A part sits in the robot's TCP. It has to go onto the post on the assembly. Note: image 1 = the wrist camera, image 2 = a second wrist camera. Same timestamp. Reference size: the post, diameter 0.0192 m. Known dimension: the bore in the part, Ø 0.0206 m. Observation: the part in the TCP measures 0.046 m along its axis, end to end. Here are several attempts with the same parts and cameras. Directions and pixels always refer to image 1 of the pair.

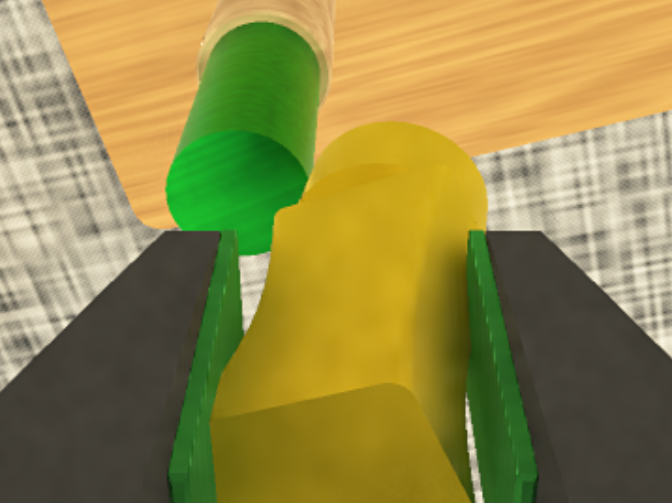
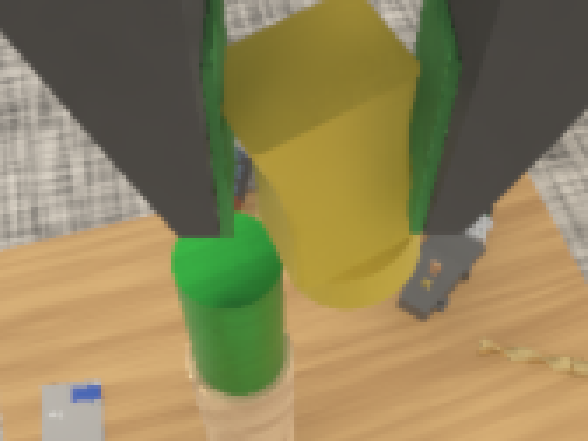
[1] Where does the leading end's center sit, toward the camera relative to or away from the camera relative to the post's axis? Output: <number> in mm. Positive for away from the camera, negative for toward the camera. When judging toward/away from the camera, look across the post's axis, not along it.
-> -2
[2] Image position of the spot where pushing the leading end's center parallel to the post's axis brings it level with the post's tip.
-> (396, 191)

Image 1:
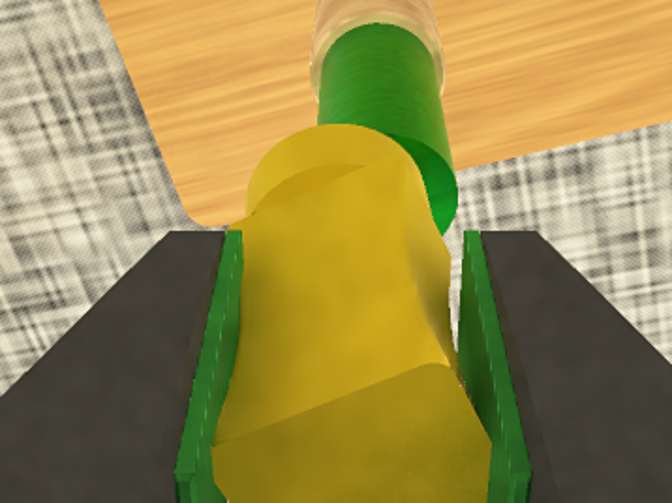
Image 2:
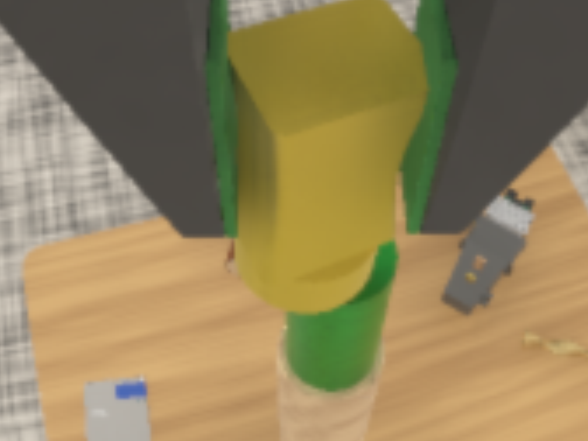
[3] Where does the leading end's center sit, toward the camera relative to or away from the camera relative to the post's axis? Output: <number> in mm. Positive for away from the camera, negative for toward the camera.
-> 0
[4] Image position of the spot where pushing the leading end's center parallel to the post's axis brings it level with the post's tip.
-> (336, 199)
